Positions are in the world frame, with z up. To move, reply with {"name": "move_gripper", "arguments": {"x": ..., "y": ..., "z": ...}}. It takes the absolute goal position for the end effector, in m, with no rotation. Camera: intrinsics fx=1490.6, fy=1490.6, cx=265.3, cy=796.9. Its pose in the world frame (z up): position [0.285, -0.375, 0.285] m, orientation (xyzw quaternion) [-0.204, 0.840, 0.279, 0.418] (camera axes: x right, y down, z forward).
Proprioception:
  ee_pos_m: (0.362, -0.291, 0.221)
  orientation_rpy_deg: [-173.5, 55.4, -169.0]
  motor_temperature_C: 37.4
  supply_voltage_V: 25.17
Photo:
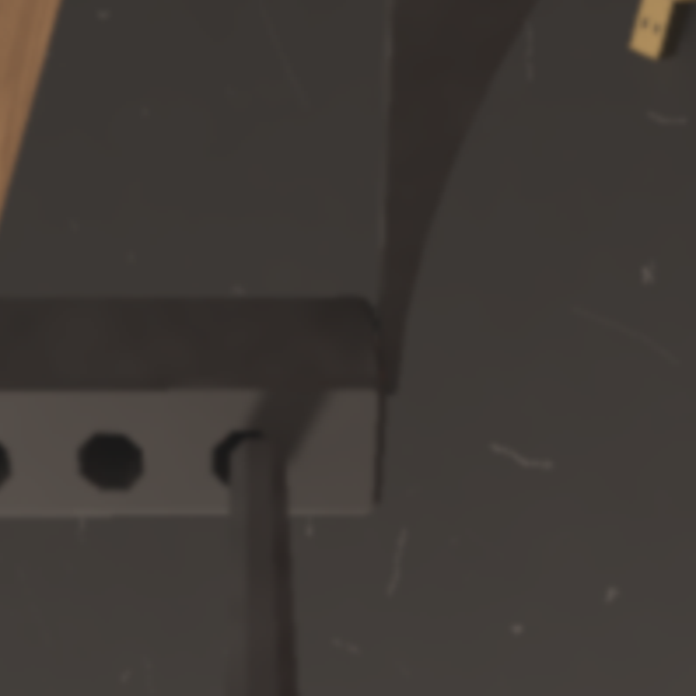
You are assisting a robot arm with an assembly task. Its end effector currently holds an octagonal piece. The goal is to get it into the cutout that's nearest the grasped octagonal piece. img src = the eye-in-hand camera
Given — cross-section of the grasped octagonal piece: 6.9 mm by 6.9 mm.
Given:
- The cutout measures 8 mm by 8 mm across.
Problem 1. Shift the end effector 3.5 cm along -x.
{"name": "move_gripper", "arguments": {"x": 0.327, "y": -0.291, "z": 0.221}}
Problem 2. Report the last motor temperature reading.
37.4 C
